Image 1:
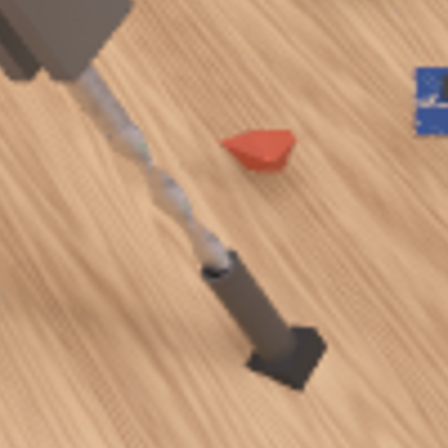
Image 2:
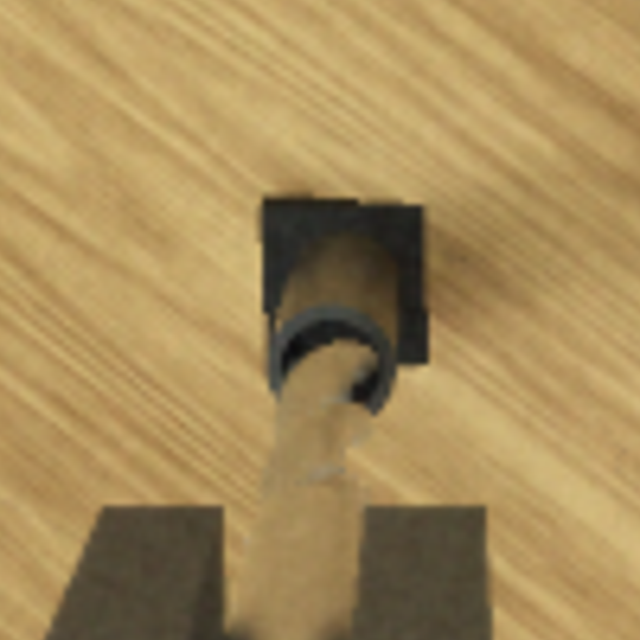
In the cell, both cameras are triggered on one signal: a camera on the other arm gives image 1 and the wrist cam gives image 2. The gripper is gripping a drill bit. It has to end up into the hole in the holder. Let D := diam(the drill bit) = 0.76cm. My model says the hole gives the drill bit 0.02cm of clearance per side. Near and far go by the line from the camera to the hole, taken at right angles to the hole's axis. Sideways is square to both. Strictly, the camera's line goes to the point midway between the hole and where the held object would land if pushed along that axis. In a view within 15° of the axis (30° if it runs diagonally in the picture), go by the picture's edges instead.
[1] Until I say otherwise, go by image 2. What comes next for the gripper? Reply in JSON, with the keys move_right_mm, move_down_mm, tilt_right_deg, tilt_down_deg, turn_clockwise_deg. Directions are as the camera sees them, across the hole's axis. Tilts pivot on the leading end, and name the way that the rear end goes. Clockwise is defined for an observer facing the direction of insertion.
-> {"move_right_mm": -0.1, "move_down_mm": 0.1, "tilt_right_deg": 0, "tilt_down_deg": 0, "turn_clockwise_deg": 0}
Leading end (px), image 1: x=218, y=265
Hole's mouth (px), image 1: x=219, y=265
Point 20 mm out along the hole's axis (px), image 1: x=178, y=208
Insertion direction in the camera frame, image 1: [0.45, 0.61, 0.65]
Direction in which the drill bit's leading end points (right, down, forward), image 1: [0.45, 0.61, 0.65]
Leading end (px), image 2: x=331, y=368
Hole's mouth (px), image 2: x=331, y=368
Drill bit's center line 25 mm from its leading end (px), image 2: x=321, y=449
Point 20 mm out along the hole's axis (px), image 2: x=320, y=432
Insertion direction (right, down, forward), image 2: [0.00, -0.32, 0.95]
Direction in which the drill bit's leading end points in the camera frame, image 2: [-0.01, -0.32, 0.95]
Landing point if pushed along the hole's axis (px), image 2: x=331, y=367
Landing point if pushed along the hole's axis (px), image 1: x=219, y=265
